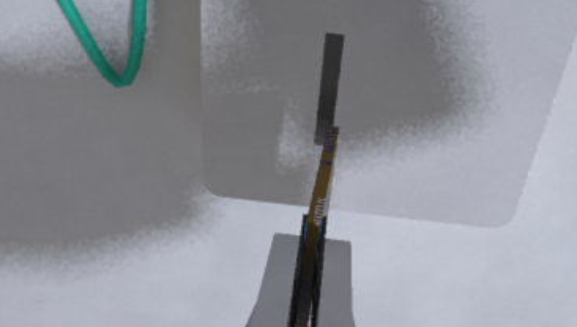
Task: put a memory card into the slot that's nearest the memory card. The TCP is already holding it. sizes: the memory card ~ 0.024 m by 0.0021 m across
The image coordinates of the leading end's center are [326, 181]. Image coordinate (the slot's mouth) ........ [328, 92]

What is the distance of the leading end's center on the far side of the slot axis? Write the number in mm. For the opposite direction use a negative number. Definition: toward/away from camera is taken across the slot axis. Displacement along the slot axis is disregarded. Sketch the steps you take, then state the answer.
Leading end at [326, 181], slot at [328, 92]
Gap along the axis ≈ 19.1 mm
Pushed straight in, it lands at [331, 133]
Its miss has a component of 40.1 px to the far side
Scale that way ≈ 4.18 px/mm
Offset = 40.1 / 4.18 = 9.6 mm
Answer: 9.6
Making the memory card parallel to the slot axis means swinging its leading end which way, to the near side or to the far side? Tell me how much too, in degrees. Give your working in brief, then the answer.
If it were straight, the memory card would be seen about 34° from end-on
It's seen about 31° from end-on
Its back end leans 34 - 31 = 3° to the near side, so its leading end points to the far side
Answer: near side, 3°
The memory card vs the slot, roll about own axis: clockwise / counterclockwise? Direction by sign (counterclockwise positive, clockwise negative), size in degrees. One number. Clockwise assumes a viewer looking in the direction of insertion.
0
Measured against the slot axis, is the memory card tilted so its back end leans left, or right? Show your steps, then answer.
Leading end at [326, 181]
30 mm back along its center line: [307, 280]
If it were straight, that would be at [316, 289]
The difference has a component of 10.0 px left
At about 6.53 px/mm, that's 10.0 / 6.53 = 1.5 mm
Its back end leans asin(1.5 / 30) = 3° that way, so its leading end points right
Answer: left
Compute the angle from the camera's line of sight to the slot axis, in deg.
26°
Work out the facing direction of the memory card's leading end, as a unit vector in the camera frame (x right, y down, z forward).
[0.08, -0.52, 0.85]
